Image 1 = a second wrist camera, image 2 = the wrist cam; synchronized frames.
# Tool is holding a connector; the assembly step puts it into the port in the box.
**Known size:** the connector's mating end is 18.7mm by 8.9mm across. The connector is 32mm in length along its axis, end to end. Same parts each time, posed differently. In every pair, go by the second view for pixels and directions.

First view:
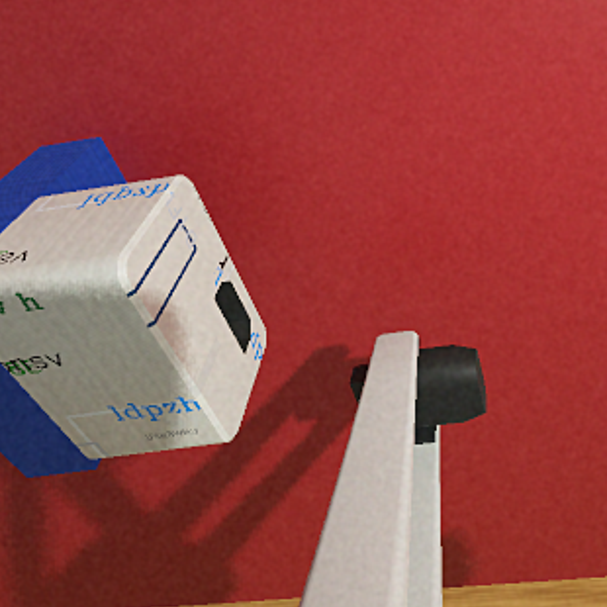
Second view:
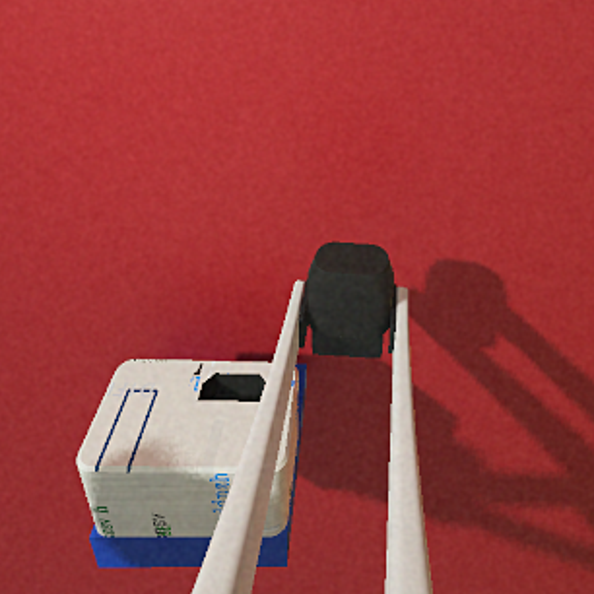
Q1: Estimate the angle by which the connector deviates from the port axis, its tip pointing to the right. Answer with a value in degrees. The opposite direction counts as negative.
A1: 2

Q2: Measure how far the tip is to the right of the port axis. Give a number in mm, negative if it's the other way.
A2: 32
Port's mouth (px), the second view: (234,387)
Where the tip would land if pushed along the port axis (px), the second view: (344,396)

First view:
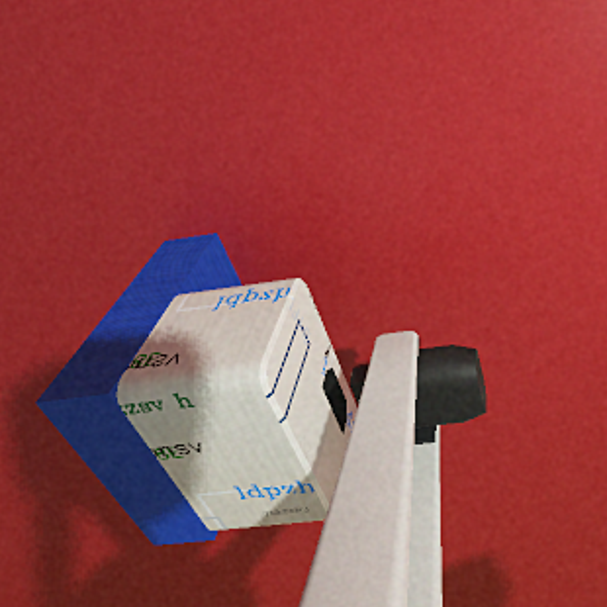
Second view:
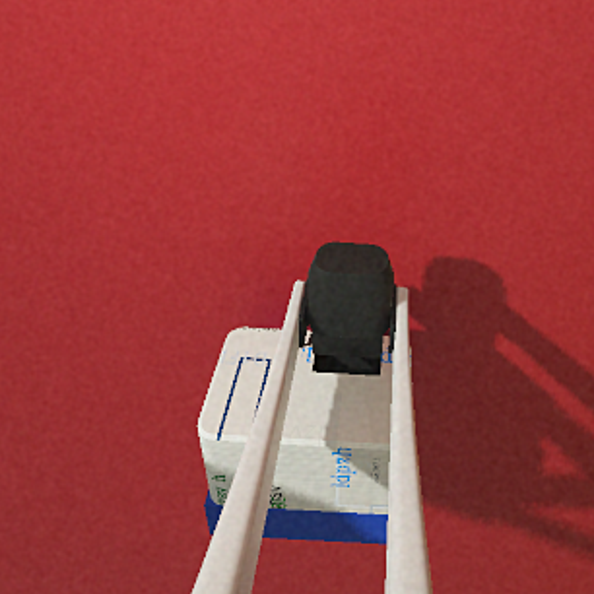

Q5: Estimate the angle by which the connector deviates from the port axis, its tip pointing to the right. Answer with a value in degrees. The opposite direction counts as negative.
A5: 0

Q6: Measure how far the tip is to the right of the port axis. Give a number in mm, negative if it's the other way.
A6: 0
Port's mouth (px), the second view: (347,359)
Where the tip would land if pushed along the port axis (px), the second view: (347,359)

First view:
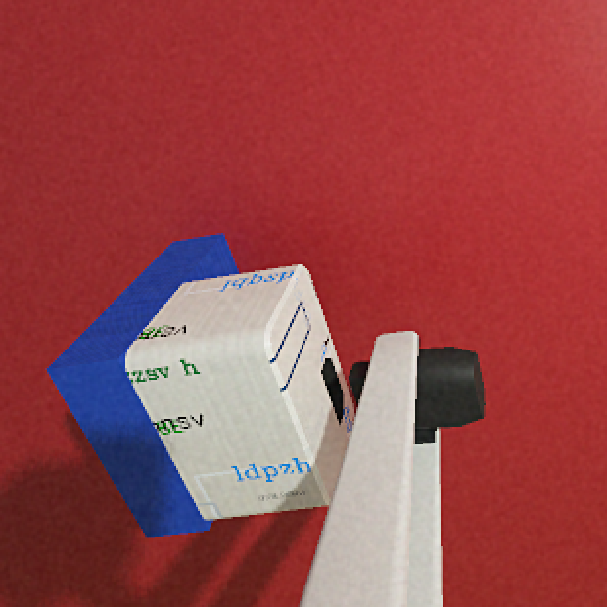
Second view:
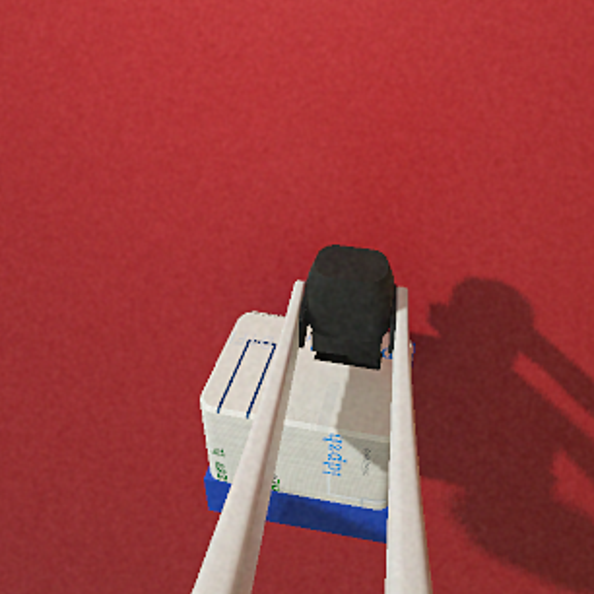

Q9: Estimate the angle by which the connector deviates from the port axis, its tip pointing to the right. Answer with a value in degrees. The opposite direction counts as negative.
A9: 0

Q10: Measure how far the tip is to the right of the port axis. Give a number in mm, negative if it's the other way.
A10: -1
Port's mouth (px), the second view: (349,351)
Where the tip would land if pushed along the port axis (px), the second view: (347,360)
